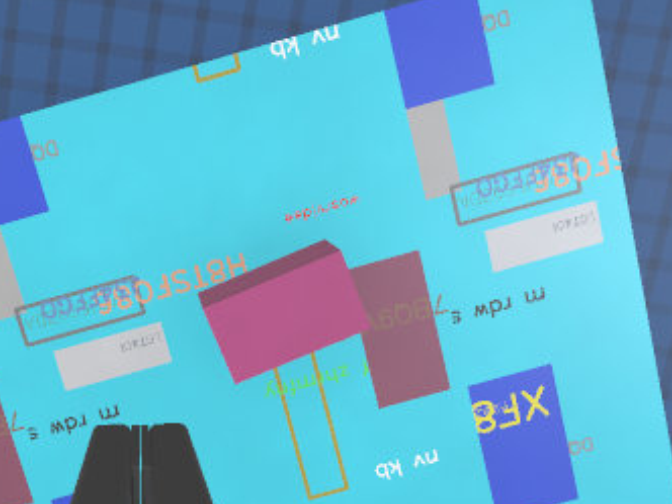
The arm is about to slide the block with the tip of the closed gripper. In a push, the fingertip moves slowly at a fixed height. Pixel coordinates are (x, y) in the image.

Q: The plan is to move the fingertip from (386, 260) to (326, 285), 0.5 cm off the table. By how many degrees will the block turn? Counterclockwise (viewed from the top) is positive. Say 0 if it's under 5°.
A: 0
